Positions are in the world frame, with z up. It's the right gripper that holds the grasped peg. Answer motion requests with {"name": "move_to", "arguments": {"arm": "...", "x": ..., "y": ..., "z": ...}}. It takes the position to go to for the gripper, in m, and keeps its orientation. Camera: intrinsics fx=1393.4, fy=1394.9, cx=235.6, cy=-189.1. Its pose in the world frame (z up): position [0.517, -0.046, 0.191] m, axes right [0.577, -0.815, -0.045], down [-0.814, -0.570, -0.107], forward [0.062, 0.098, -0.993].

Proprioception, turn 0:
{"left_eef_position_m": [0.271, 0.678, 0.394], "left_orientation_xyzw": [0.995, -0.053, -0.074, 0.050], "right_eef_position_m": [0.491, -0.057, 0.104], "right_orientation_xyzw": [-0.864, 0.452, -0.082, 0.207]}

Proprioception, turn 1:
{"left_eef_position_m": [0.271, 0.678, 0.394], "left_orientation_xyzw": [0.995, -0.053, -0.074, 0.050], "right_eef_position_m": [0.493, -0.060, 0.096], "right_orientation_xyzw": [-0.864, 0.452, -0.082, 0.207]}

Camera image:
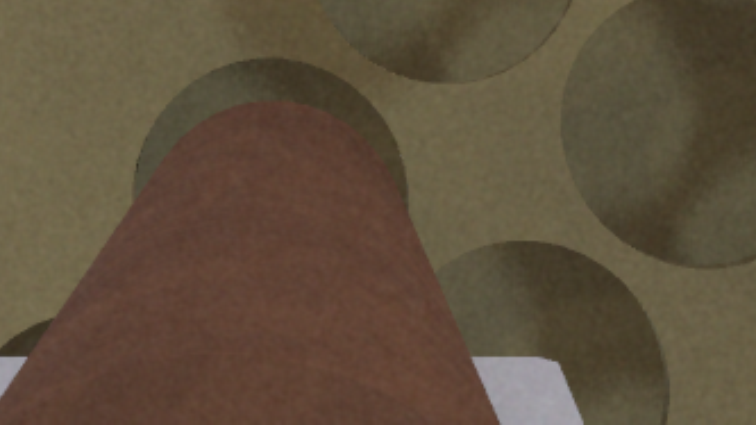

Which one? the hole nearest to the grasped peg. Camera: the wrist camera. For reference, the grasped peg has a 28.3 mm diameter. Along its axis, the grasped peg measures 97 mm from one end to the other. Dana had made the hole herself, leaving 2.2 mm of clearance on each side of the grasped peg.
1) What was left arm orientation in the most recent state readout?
[0.995, -0.053, -0.074, 0.050]
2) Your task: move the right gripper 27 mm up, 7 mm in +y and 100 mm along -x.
{"name": "move_to", "arguments": {"arm": "right", "x": 0.393, "y": -0.053, "z": 0.123}}
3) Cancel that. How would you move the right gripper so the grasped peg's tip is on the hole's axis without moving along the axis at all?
{"name": "move_to", "arguments": {"arm": "right", "x": 0.494, "y": -0.059, "z": 0.096}}
